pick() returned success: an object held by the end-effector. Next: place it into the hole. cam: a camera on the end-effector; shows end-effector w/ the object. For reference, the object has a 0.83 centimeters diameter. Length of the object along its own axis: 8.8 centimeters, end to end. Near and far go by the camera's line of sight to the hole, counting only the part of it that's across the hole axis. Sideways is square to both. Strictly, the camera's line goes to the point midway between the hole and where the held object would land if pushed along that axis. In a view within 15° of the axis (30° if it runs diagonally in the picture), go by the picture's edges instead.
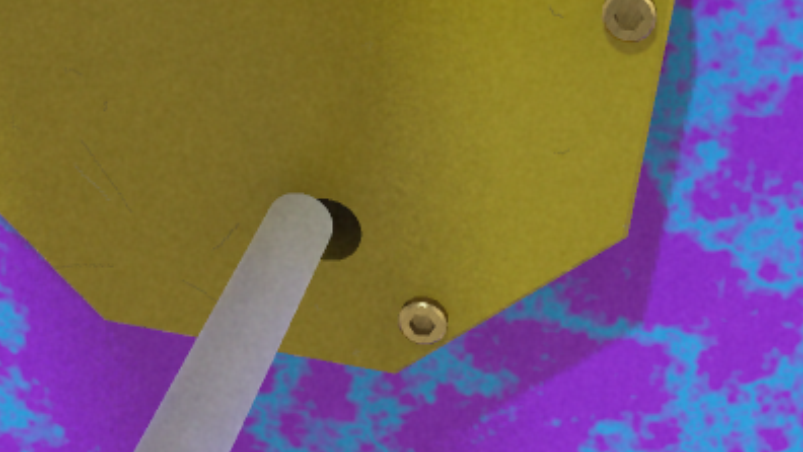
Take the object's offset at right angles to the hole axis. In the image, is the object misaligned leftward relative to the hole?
Yes
